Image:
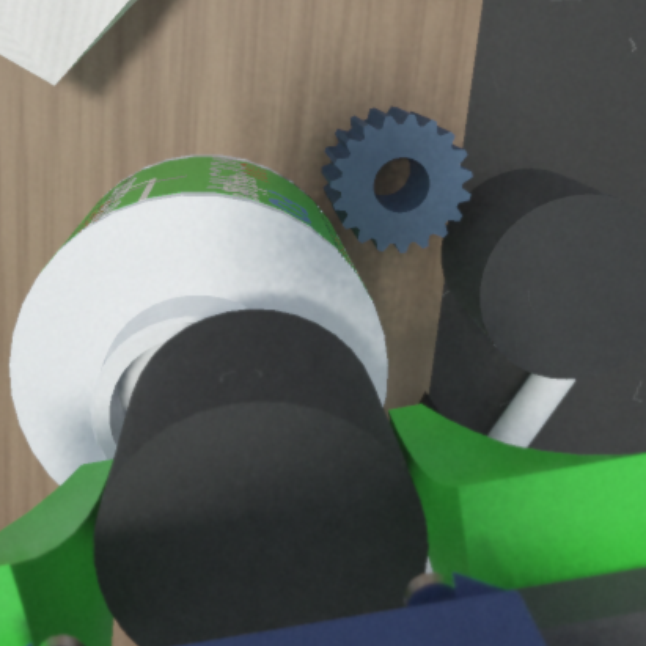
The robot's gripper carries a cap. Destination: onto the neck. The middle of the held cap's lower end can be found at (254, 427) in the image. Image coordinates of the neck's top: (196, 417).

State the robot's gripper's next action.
Shift the cap 10.3 mm left and 2.1 mm farther from the camera. Then slide it straight on.
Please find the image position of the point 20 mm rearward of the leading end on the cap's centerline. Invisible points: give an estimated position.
(258, 498)
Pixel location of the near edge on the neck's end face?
(196, 322)
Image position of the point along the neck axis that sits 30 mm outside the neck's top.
(186, 524)
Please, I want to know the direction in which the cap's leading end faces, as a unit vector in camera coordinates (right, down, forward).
[-0.01, -0.24, 0.97]
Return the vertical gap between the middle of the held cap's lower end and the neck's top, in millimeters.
6.8
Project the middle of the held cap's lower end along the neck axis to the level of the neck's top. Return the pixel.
(252, 407)
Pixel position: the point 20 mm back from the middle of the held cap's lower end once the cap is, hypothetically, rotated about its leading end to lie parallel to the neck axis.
(258, 498)
